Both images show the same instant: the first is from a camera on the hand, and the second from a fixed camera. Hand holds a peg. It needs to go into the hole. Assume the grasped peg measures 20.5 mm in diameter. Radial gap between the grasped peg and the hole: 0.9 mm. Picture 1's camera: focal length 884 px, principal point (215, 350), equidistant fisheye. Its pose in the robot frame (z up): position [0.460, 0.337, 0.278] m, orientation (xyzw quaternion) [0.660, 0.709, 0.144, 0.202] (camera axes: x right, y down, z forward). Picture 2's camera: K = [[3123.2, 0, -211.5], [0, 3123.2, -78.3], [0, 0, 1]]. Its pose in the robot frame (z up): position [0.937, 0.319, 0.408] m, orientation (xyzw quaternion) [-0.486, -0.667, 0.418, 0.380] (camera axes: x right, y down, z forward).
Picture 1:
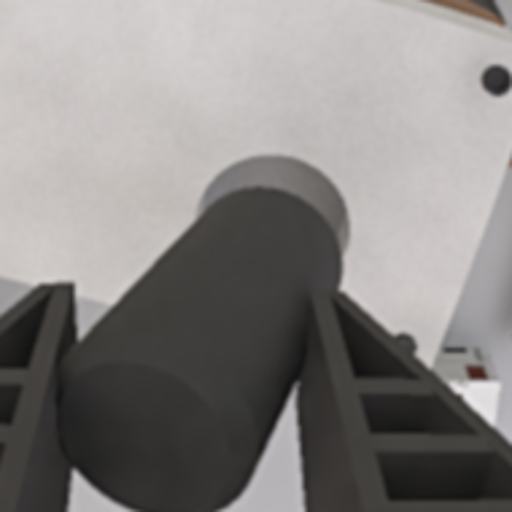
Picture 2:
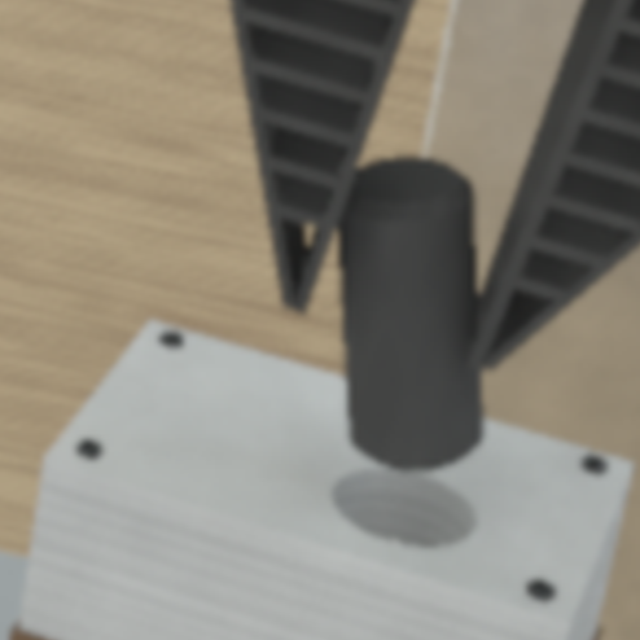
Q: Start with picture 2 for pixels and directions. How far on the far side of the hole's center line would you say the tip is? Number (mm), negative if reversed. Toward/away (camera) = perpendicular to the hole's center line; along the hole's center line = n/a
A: 0.3
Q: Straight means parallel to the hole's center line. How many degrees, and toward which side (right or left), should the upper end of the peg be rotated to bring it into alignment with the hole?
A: 12° to the right
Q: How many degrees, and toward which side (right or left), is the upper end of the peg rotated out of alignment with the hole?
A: 12° to the left
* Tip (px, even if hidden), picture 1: (269, 256)
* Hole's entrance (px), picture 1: (272, 229)
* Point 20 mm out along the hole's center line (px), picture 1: (265, 286)
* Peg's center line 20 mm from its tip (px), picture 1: (223, 322)
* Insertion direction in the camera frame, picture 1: [0.10, -0.47, 0.88]
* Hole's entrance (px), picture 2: (404, 507)
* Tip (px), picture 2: (416, 444)
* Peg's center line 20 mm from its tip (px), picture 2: (410, 327)
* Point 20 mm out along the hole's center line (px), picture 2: (426, 393)
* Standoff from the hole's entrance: 11.0 mm
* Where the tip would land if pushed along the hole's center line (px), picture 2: (404, 506)
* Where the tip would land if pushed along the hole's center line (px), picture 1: (272, 227)
